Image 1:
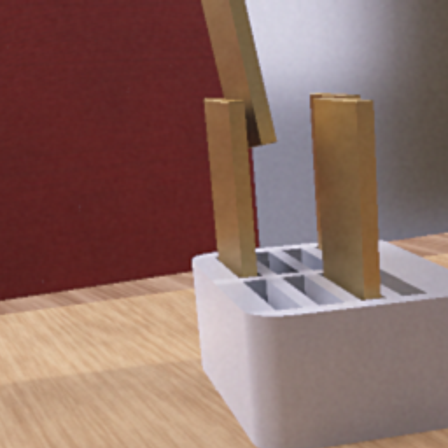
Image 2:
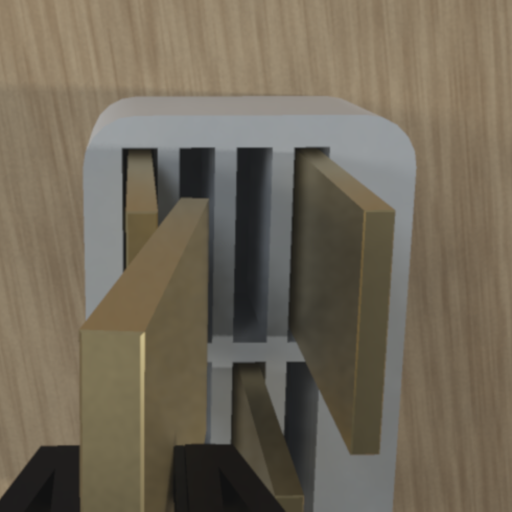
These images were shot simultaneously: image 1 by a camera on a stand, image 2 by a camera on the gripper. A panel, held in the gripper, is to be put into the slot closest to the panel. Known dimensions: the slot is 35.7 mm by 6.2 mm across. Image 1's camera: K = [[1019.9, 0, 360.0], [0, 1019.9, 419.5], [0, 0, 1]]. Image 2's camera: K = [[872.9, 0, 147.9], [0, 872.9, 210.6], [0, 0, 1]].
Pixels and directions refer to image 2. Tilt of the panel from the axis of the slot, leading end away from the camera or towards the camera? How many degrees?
away, 8°
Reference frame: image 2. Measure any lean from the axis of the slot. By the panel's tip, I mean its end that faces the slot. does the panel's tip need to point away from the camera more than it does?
no
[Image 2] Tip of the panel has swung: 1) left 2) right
2
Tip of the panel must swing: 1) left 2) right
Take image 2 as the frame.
1
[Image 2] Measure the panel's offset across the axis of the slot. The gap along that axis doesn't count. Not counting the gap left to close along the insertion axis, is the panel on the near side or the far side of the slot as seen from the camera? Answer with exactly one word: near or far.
far
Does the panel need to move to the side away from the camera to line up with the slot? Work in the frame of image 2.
No
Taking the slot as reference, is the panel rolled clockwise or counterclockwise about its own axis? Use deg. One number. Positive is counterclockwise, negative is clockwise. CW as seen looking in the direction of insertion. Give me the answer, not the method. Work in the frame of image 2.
0
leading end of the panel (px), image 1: (255, 147)
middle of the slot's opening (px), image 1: (272, 262)
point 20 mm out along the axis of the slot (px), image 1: (266, 187)
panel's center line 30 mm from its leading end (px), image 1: (228, 27)
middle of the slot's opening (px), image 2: (196, 247)
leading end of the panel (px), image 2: (193, 315)
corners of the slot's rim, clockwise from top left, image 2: (179, 147), (215, 147), (212, 343), (178, 343)
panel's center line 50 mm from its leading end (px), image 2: (152, 457)
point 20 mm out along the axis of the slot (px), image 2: (205, 283)
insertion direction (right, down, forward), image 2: [-0.02, -0.23, 0.97]
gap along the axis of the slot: 30.7 mm
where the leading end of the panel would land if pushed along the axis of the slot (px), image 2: (182, 254)
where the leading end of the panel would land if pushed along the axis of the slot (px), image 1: (264, 263)
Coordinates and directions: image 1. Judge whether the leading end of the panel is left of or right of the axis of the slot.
left
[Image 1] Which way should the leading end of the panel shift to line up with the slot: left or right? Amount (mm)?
right, 2.1 mm
